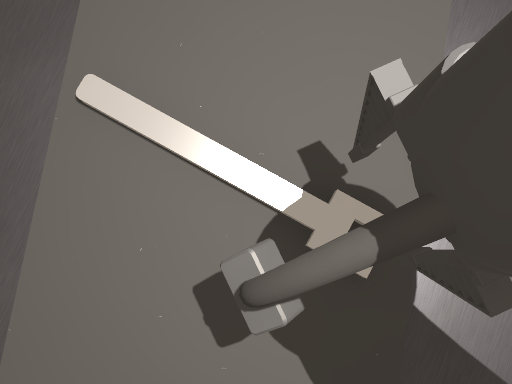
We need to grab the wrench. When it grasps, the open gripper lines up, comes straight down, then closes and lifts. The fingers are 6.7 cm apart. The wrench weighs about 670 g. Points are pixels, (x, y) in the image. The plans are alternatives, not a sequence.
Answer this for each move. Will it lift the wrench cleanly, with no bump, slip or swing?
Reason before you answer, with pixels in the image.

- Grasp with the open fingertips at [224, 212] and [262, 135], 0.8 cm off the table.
Way in: clear.
The fingers overlap it by 0.5 cm from their tips.
Width at the pads: 2.2 cm
Once gripped, the pads press on it head-on.
Weight: about 670 g
Center of mass: [242, 174], 0.1 cm horizontally from the middle of where it's gripped
The pads can hold that.
Answer: Yes

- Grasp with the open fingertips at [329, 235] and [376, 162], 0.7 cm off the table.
Way in: a finger hits the wrench at [323, 231].
Answer: No

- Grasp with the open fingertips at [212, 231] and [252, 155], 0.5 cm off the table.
Way in: clear.
The fingers overlap it by 0.8 cm from their tips.
Width at the pads: 2.1 cm
Once gripped, the pads press on it head-on.
Weight: about 670 g
Center of mass: [242, 174], 0.0 cm horizontally from the middle of where it's gripped
The pads can hold that.
Answer: Yes

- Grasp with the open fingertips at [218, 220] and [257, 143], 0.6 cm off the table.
Way in: clear.
The fingers overlap it by 0.6 cm from their tips.
Width at the pads: 2.2 cm
Once gripped, the pads press on it head-on.
Weight: about 670 g
Center of mass: [242, 174], 0.1 cm horizontally from the middle of where it's gripped
The pads can hold that.
Answer: Yes
